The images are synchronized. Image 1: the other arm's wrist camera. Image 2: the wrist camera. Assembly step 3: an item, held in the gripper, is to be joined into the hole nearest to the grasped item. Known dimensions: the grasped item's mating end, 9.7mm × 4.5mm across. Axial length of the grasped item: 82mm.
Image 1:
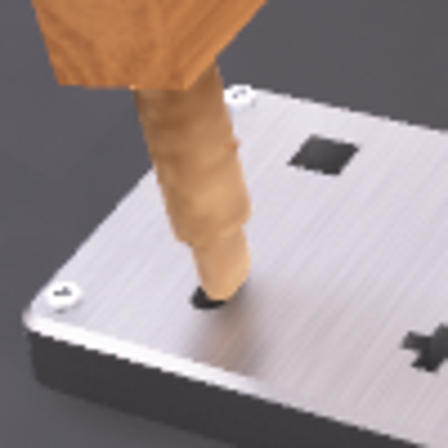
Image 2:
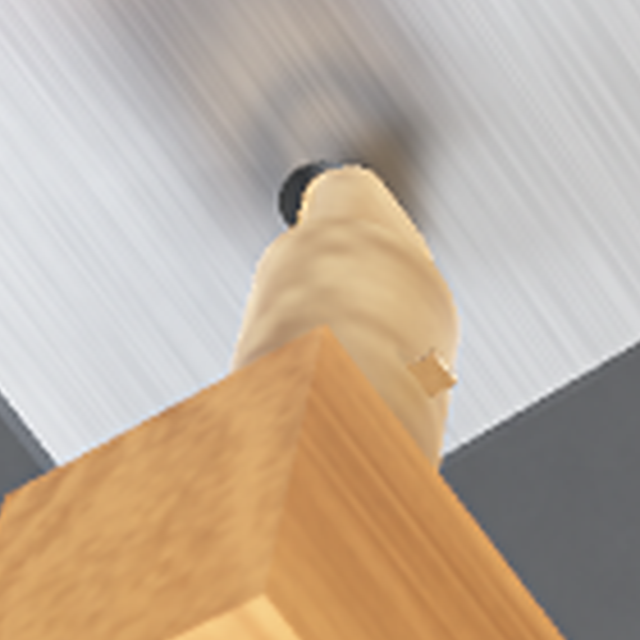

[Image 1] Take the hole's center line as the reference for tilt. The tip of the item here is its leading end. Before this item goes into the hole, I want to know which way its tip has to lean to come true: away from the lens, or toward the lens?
Away from the lens

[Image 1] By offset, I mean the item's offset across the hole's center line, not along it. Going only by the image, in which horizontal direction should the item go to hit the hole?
Leftward

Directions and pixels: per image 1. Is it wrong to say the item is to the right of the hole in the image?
No

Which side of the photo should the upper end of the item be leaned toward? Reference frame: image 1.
The right.

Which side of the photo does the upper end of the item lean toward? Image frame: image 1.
The left.

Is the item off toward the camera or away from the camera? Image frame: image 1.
toward the camera

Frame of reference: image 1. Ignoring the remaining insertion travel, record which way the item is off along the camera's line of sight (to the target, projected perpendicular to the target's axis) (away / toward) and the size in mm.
Toward, 0.8 mm

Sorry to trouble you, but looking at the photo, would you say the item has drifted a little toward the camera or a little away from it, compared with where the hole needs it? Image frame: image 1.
toward
